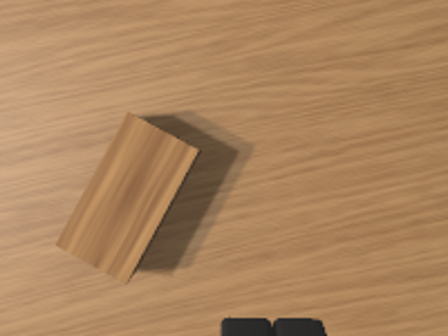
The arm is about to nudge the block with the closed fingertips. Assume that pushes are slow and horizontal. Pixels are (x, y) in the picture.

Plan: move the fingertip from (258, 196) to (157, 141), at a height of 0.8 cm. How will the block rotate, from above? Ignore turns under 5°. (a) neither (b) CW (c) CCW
c
